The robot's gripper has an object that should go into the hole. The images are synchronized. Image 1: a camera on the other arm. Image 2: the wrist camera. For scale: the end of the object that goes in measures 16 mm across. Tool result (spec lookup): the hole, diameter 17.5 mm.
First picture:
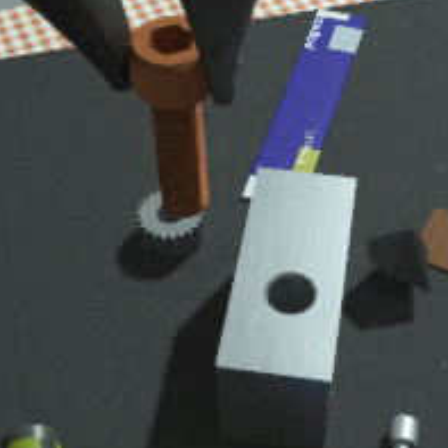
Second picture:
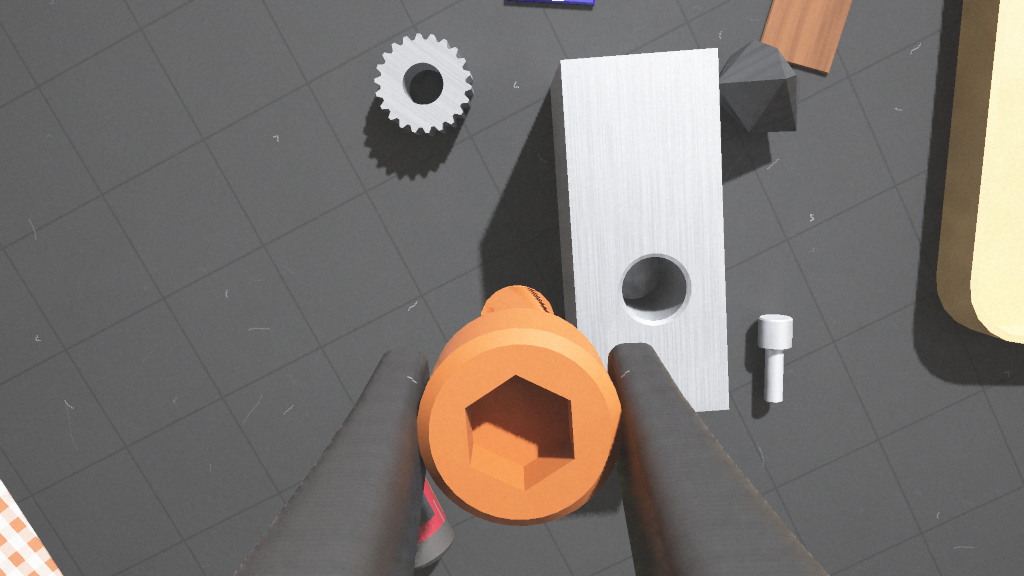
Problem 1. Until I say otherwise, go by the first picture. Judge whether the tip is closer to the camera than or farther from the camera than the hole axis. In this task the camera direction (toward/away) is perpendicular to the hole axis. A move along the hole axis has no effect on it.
Farther
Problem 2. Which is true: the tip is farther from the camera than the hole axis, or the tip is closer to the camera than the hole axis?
Farther
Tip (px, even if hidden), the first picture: (185, 202)
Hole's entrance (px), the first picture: (290, 293)
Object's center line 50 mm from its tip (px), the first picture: (175, 89)
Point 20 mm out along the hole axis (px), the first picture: (291, 259)
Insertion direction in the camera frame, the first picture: [-0.01, 0.63, 0.78]
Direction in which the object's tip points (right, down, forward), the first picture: [-0.01, 0.63, 0.78]
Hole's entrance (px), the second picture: (655, 289)
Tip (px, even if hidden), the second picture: (517, 320)
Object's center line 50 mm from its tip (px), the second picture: (518, 388)
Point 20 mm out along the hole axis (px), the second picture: (671, 302)
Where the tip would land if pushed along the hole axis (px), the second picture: (516, 291)
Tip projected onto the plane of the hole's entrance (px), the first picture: (192, 275)
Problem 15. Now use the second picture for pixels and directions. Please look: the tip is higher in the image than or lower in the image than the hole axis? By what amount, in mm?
Lower, 0.4 mm
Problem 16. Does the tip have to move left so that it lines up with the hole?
No
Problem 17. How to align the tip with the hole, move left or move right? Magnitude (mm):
Right, 37.3 mm
